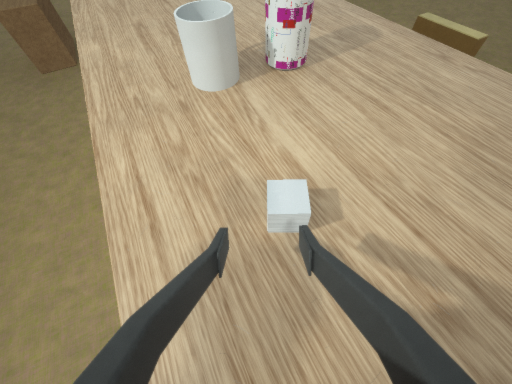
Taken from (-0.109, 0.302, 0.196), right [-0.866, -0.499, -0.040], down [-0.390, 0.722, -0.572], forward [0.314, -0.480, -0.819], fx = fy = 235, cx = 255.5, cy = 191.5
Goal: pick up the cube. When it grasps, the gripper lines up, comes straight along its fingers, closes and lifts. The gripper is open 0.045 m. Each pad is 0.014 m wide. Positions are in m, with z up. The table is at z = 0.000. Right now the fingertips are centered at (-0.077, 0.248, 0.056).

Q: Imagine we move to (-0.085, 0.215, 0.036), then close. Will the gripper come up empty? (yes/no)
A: yes

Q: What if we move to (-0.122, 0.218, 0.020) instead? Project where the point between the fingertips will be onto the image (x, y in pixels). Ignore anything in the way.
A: (334, 250)

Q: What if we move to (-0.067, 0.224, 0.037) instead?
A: (267, 215)

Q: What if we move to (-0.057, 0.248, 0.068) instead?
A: (235, 214)

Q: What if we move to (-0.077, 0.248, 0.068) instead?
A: (263, 228)

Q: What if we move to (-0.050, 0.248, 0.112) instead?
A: (213, 163)

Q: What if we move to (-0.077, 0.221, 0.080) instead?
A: (284, 184)

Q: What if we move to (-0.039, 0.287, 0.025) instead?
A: (191, 275)

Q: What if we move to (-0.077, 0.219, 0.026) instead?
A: (281, 222)
